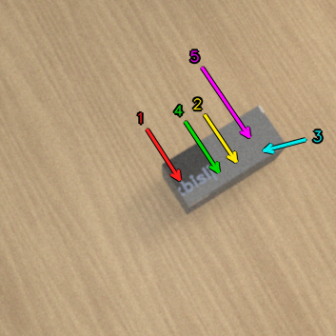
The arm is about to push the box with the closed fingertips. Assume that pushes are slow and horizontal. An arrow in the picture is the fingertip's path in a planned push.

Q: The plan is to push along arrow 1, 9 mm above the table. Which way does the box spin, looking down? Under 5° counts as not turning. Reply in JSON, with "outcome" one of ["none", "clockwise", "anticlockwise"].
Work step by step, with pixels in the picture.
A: The push goes from (147, 130) to (179, 179).
In the picture, it goes mostly down.
The center of mass is at (221, 161).
The push's line passes left of the center of mass.
Pushing down, left of the center of mass, turns it counterclockwise.
Answer: {"outcome": "anticlockwise"}
